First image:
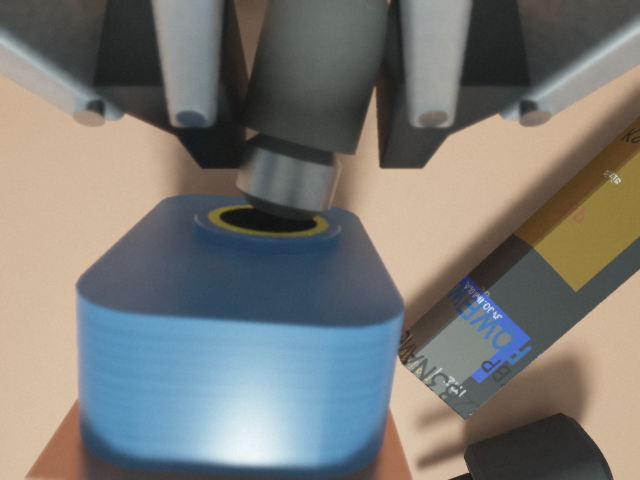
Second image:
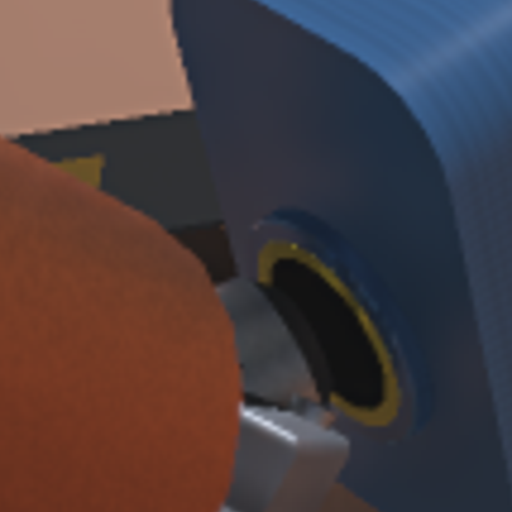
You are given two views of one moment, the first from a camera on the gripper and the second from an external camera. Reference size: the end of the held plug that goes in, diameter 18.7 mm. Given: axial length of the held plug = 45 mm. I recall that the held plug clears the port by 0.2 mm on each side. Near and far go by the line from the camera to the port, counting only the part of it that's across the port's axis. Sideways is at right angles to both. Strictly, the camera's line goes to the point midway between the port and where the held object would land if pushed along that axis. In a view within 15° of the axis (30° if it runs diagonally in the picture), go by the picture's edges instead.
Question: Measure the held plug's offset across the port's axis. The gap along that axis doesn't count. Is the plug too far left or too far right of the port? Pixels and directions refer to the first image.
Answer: right
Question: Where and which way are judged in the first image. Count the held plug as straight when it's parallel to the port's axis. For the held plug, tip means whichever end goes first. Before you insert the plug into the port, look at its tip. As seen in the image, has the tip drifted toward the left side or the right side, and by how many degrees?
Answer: The left side, 9 degrees
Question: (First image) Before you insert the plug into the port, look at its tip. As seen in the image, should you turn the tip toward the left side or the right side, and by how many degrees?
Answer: The right side, 9 degrees
